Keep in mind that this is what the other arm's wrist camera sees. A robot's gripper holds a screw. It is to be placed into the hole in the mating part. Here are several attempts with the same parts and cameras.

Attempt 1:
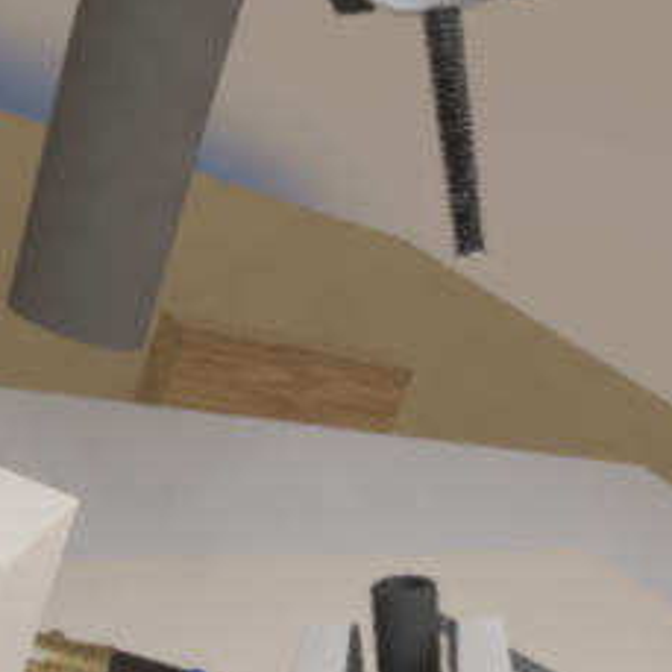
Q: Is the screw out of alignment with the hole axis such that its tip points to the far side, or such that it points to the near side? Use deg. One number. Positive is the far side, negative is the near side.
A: -2.9
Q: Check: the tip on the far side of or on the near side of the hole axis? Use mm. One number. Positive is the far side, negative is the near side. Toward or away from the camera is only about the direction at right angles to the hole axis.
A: 3.7
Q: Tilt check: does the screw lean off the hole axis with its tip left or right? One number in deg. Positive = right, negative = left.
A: 4.7
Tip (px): [471, 256]
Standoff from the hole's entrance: 41.3 mm

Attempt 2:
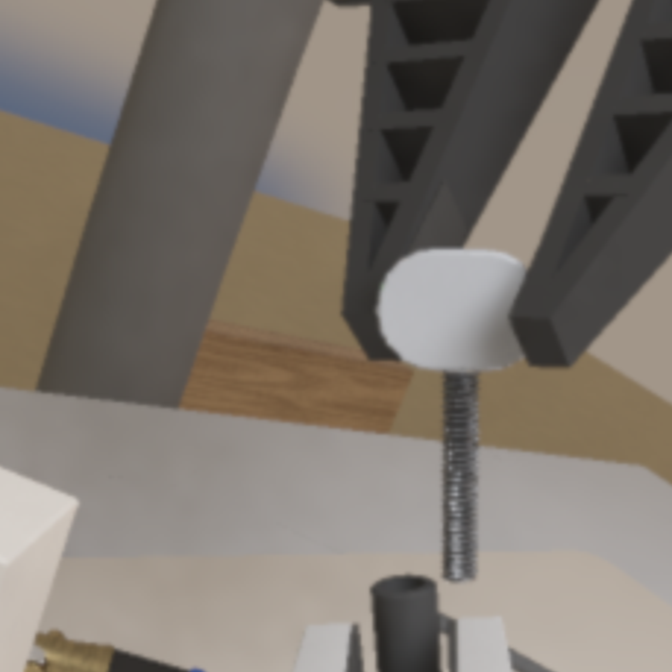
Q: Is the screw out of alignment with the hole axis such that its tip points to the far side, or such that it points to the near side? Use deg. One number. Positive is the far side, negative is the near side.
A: 2.1
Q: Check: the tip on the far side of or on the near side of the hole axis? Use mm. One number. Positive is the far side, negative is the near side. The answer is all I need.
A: 0.4
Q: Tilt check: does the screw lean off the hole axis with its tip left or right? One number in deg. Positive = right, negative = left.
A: -2.9
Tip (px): [459, 577]
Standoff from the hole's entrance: 0.3 mm

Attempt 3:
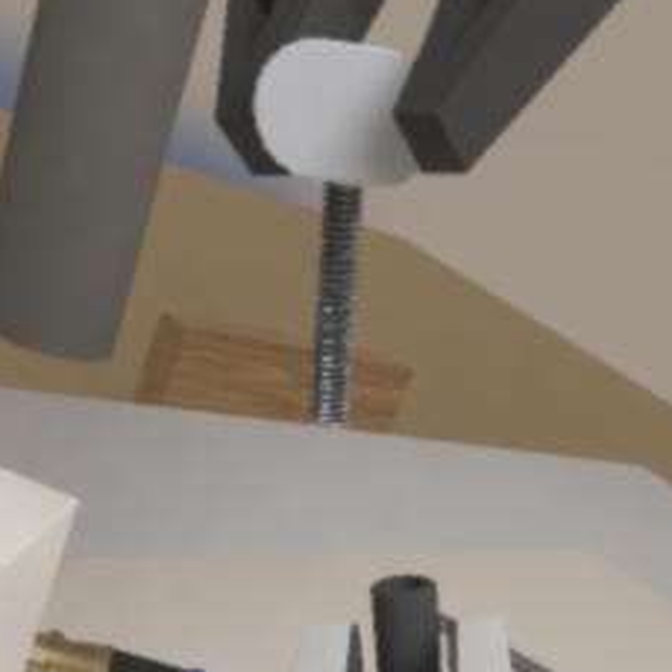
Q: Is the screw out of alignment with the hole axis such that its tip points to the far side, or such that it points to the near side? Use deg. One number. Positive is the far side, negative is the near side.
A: 6.2
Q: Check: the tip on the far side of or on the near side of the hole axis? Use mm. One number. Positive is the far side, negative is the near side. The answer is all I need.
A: -4.2
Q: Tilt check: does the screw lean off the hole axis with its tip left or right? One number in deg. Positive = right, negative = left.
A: -8.6
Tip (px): [327, 422]
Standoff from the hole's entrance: 23.0 mm

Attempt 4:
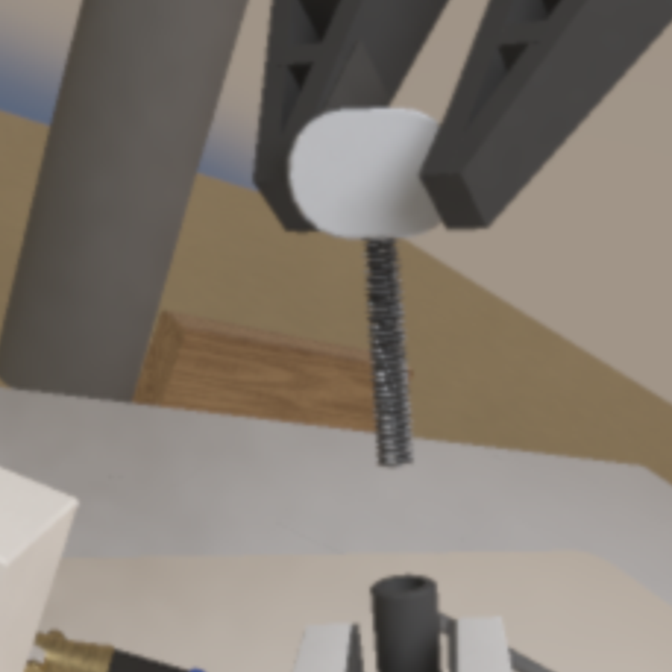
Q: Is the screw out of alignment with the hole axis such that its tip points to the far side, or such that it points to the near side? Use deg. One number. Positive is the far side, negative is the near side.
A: 0.0
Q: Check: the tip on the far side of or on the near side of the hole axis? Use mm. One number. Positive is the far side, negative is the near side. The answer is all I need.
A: 0.0
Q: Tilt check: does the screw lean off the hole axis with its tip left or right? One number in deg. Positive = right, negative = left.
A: 0.0
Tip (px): [395, 464]
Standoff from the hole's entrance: 16.2 mm

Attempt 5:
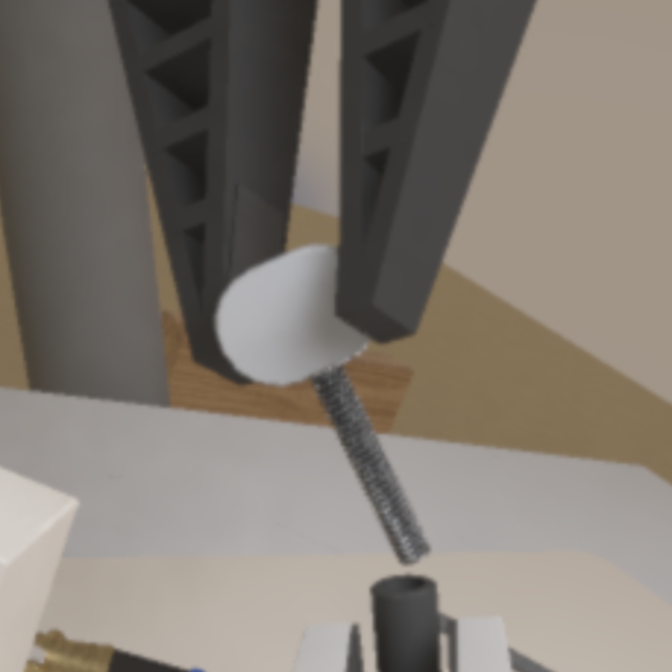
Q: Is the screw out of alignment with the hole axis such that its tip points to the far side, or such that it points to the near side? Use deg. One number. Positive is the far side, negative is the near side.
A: 5.1
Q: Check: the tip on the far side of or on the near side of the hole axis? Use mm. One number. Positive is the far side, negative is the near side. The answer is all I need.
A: 3.2
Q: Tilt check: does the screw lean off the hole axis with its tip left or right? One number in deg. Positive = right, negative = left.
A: 20.8
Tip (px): [415, 556]
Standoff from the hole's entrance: 2.7 mm

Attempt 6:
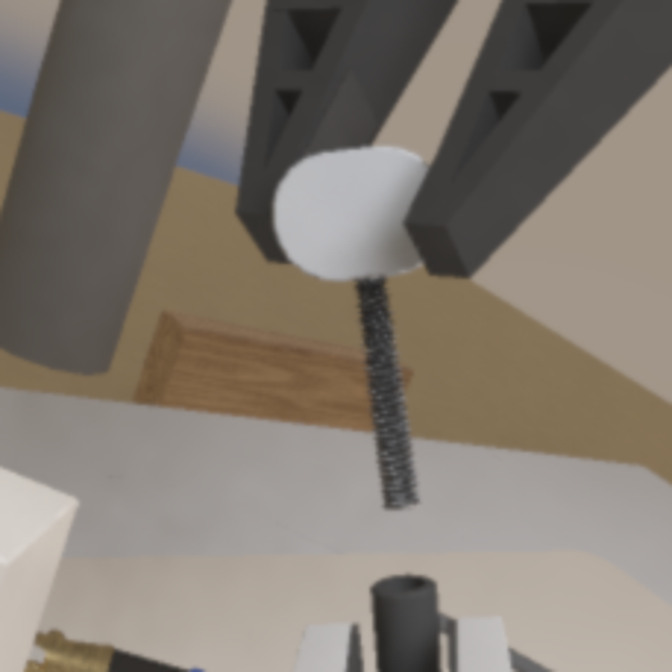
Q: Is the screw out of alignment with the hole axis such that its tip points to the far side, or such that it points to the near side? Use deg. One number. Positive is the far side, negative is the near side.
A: -3.7
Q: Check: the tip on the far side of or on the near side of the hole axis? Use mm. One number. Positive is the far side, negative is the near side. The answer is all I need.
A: -5.2
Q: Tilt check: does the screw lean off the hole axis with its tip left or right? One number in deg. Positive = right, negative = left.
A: 4.1
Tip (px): [402, 506]
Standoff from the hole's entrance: 11.9 mm

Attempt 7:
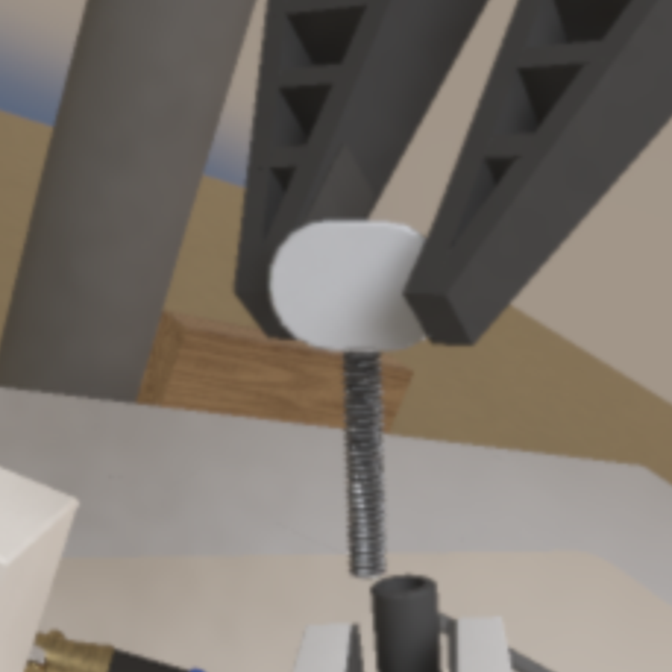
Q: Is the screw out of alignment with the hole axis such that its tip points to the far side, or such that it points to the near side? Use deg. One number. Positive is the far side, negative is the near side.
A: 1.5
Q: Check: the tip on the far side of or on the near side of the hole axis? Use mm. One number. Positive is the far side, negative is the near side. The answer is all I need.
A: -7.2
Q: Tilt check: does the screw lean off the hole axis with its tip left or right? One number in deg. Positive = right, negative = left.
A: -2.7
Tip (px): [367, 573]
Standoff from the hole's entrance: 4.1 mm
